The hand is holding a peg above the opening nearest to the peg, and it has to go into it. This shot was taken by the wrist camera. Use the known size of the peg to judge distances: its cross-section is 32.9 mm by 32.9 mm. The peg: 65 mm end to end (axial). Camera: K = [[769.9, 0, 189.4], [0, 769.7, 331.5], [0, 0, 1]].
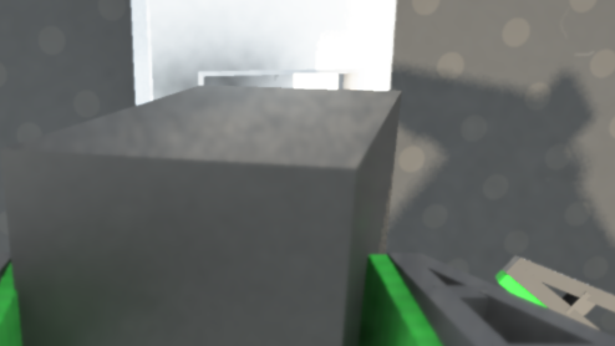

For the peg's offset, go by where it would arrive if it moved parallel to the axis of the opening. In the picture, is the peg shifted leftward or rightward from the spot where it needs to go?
It's shifted leftward.
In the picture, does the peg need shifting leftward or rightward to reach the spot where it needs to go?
It needs shifting rightward.
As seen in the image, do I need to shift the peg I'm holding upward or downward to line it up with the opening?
downward
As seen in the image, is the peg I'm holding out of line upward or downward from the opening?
upward
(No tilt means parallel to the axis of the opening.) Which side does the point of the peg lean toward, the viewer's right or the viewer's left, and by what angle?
The viewer's right, 17°
